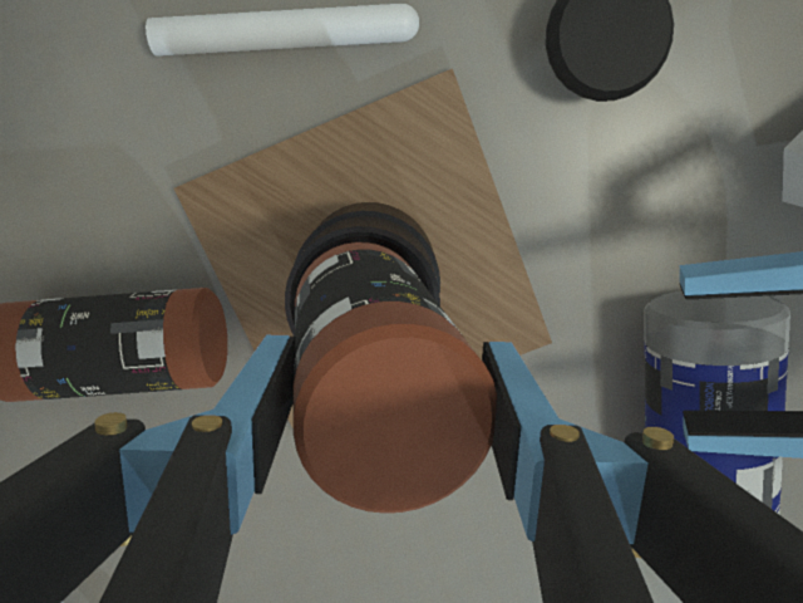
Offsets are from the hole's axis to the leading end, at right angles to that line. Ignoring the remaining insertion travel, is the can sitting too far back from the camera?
No.

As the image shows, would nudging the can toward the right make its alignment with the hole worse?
No

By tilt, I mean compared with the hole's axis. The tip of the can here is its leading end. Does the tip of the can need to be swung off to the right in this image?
Yes.

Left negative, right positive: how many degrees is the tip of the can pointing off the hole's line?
-9°

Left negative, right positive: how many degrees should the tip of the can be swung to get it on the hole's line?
9°
